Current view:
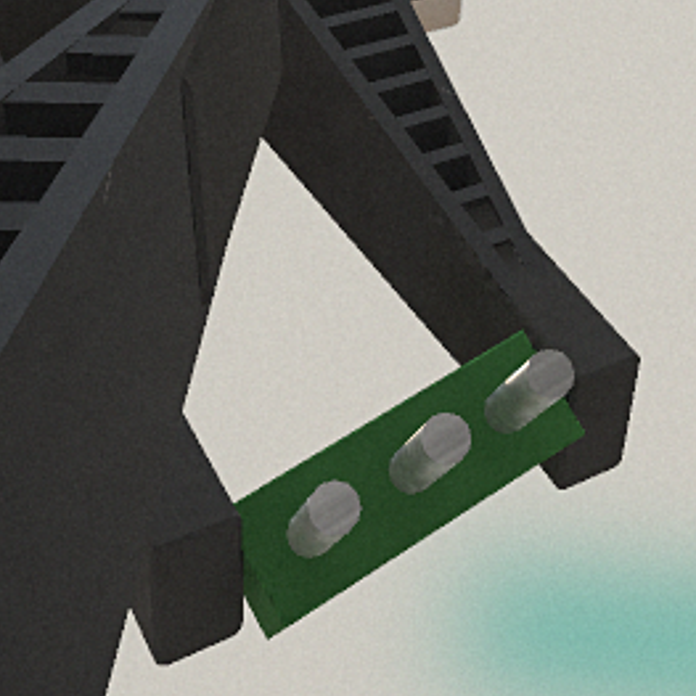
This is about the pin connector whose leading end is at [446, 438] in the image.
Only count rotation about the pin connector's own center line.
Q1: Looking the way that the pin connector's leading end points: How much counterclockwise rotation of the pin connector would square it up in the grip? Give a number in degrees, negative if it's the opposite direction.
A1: 8.7
